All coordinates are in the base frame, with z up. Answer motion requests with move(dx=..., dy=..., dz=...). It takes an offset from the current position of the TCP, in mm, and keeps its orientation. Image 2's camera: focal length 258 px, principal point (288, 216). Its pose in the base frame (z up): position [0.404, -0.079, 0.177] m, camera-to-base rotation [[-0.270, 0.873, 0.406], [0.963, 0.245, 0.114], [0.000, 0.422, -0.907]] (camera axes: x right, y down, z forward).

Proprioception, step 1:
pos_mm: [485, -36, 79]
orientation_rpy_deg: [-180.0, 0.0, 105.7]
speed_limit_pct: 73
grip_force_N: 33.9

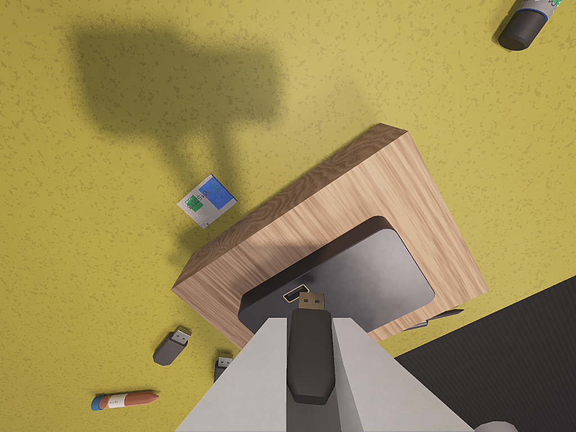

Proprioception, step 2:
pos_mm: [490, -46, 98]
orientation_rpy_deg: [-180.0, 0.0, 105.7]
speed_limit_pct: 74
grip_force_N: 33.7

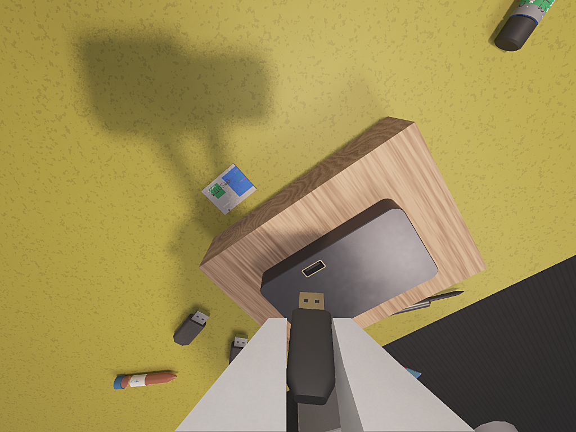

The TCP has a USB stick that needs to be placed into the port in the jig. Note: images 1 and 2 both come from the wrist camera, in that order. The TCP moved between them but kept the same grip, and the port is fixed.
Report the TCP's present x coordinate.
490
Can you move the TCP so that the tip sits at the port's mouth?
move(dx=1, dy=4, dz=-25)
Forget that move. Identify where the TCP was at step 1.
[485, -36, 79]
